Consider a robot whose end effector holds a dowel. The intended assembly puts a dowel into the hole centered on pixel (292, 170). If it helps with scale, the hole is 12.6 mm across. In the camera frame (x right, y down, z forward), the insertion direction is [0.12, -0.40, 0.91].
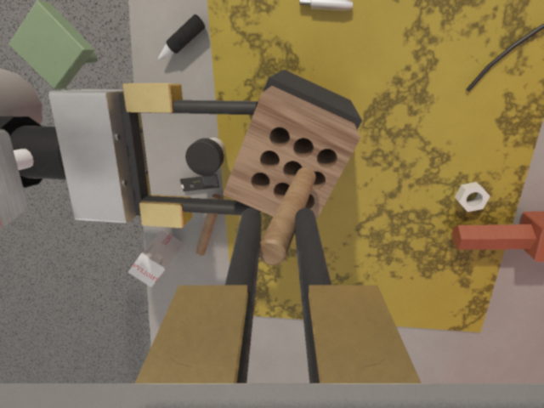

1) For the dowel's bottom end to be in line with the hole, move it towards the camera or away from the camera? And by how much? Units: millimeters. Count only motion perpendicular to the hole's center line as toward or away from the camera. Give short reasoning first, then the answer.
Tip at (306,176), hole at (292,170)
Gap along the axis ≈ 11.1 mm
Pushed straight in, it lands at (306,170)
Its miss has a component of 2.6 px towards the camera
Scale that way ≈ 1.49 px/mm
Offset = 2.6 / 1.49 = 1.7 mm
Answer: 1.7 mm away
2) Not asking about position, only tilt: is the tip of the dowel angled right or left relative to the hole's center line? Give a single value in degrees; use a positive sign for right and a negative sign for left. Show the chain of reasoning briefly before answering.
Tip at (306,176)
50 mm back along its center line: (289,213)
If it were straight, that would be at (301,211)
The difference has a component of 12.2 px left
At about 2.11 px/mm, that's 12.2 / 2.11 = 5.8 mm
Its rear end leans asin(5.8 / 50) = 7° that way, so its tip points right
Answer: 7
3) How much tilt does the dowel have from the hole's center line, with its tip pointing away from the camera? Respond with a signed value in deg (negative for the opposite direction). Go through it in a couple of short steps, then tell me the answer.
Tip at (306,176)
50 mm back along its center line: (289,213)
If it were straight, that would be at (301,211)
The difference has a component of 4.9 px away from the camera
At about 1.89 px/mm, that's 4.9 / 1.89 = 2.6 mm
Its rear end leans asin(2.6 / 50) = 3° that way, so its tip points towards the camera
Answer: -3
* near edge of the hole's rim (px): (294,160)
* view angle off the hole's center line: 19°
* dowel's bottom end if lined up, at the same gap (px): (291,176)
